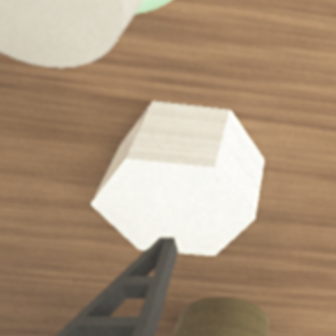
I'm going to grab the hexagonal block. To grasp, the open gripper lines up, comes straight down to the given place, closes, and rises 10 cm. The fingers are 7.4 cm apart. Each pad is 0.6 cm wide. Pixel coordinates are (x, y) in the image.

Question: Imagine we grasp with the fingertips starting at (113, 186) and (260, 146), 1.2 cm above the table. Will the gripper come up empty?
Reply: No.
